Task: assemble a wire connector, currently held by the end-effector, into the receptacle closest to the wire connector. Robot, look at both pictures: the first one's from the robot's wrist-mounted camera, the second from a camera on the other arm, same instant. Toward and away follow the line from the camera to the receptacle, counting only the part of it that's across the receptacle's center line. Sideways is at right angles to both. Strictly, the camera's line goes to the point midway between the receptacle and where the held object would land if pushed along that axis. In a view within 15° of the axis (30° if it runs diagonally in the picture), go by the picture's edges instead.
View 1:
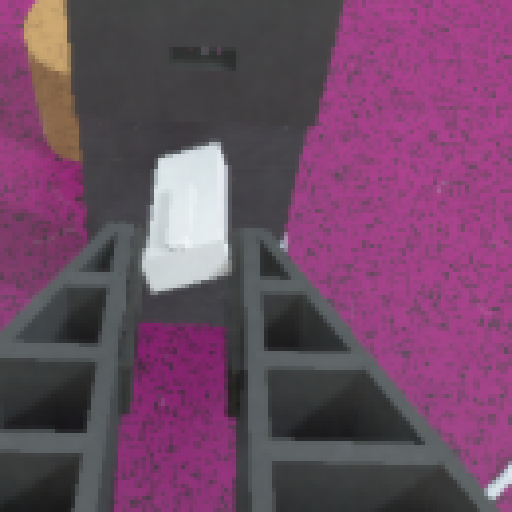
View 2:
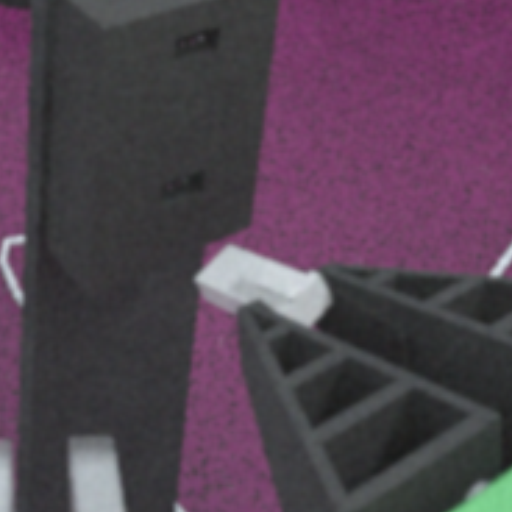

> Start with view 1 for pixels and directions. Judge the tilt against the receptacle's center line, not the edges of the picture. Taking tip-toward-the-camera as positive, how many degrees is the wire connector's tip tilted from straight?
-26 degrees
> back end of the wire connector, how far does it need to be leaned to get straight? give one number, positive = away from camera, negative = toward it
+26°
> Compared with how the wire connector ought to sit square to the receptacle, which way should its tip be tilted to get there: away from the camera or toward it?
Toward it
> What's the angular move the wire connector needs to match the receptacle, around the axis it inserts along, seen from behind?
21 degrees clockwise
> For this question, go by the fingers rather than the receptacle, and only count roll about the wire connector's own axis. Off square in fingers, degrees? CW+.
-20°
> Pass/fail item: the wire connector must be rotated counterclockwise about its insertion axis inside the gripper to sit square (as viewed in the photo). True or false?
False
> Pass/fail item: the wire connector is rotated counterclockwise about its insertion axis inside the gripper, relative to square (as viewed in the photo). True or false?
True
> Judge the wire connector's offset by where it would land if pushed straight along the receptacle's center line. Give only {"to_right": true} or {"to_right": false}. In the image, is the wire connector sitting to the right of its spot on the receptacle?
{"to_right": false}
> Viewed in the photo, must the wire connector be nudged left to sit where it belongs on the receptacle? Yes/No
No
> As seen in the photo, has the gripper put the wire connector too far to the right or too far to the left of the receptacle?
It has put it too far to the left.
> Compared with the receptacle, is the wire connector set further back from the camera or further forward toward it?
Further back
